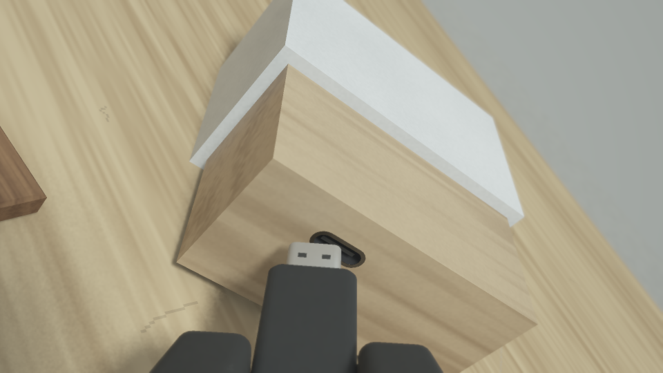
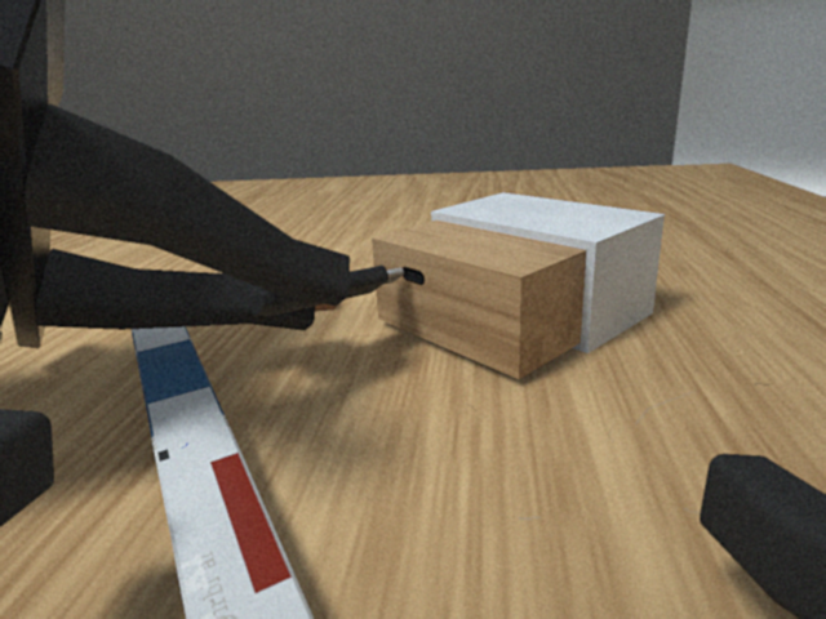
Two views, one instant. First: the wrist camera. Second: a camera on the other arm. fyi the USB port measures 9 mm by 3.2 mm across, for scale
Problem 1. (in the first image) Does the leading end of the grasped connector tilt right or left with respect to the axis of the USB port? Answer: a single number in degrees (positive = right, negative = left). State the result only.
1
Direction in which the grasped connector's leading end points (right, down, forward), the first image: [0.03, -0.55, 0.84]
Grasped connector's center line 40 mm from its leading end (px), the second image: (272, 301)
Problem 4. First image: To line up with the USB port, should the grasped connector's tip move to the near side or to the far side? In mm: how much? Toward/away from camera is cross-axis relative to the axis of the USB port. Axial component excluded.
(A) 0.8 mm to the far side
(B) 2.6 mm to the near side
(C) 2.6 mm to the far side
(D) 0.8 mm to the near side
C
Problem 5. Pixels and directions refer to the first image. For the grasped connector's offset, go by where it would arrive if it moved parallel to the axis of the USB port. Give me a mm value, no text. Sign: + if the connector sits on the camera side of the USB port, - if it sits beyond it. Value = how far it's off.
2.6
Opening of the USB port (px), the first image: (337, 249)
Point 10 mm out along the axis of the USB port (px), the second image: (387, 284)
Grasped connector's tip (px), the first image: (315, 248)
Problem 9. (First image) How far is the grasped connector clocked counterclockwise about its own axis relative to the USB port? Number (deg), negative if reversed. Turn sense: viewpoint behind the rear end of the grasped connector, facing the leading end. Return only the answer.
35
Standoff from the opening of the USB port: 2.5 mm
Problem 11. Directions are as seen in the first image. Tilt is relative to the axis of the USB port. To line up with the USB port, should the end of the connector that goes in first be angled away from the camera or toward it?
toward
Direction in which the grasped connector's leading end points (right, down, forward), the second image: [0.80, -0.20, 0.57]
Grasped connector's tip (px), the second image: (396, 275)
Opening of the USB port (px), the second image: (413, 275)
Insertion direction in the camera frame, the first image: [0.02, -0.63, 0.78]
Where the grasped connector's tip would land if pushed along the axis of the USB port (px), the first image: (315, 237)
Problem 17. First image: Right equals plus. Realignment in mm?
3.7 mm
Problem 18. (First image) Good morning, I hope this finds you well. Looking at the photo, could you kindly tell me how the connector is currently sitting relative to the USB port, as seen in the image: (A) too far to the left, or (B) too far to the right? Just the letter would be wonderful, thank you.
A
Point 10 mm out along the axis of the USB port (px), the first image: (336, 296)
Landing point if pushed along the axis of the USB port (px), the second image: (403, 273)
